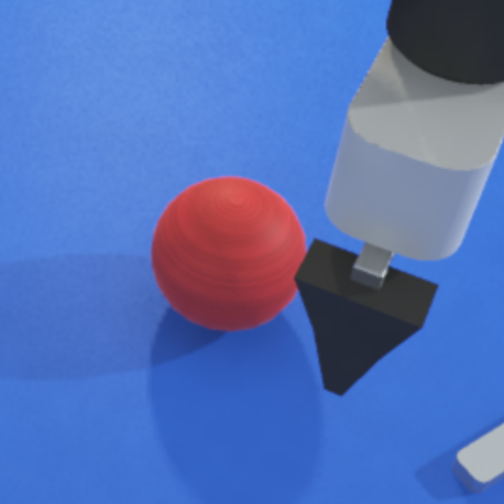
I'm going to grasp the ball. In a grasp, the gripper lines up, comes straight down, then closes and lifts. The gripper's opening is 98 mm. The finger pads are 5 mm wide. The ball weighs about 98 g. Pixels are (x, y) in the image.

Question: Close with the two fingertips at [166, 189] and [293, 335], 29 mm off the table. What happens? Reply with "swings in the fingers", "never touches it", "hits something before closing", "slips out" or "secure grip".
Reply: secure grip
